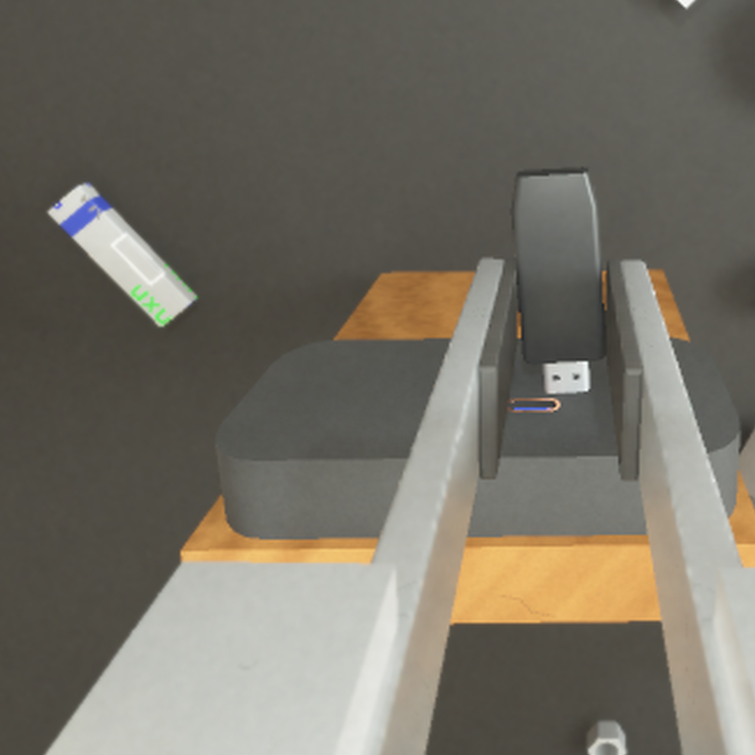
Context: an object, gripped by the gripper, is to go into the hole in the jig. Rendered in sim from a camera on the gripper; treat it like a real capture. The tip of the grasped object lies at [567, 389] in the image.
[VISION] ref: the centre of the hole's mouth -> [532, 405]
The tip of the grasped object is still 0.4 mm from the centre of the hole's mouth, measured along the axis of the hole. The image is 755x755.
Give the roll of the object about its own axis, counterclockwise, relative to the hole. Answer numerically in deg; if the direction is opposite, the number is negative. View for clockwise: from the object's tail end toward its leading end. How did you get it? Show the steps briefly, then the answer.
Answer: Across its leading end, its midline runs from [545, 391] to [589, 388]
Matched to the hole, that would run from [545, 391] to [589, 388]
So it's rolled about 0°
So: 0
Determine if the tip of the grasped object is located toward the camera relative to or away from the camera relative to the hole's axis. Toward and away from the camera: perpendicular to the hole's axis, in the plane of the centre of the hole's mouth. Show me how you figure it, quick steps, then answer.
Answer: Leading end at [567, 389], hole at [532, 405]
Gap along the axis ≈ 0.4 mm
Pushed straight in, it lands at [567, 391]
Its miss has a component of 12.3 px away from the camera
Scale that way ≈ 3.03 px/mm
Offset = 12.3 / 3.03 = 4.1 mm
So: Away
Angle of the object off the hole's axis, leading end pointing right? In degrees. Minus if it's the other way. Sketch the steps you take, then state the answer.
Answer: Leading end at [567, 389]
30 mm back along its center line: [556, 234]
If it were straight, that would be at [565, 234]
The difference has a component of 8.9 px left
At about 5.75 px/mm, that's 8.9 / 5.75 = 1.5 mm
Its tail end leans asin(1.5 / 30) = 3° that way, so its leading end points right
So: +3
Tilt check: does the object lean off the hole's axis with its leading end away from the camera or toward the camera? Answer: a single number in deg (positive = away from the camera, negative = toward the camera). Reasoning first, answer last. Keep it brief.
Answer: If it were straight, the object would be seen about 59° from end-on
It's seen about 59° from end-on
Its tail end leans 59 - 59 = 0°
So: 0
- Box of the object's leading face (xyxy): [545, 385, 589, 394]
